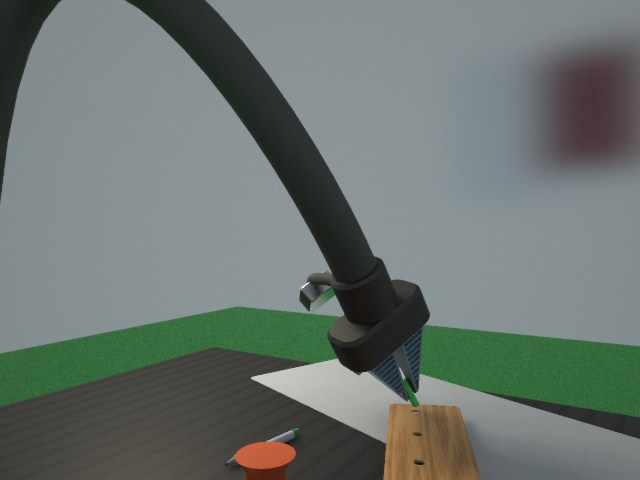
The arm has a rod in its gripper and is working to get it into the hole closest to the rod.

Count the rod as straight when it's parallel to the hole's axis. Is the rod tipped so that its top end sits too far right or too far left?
left

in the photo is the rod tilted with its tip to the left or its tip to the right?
right

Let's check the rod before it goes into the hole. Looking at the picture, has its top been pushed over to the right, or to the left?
Left

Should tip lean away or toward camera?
toward

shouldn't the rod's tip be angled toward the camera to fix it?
yes

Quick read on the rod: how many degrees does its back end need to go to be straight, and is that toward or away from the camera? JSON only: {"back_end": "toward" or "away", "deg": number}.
{"back_end": "away", "deg": 18}
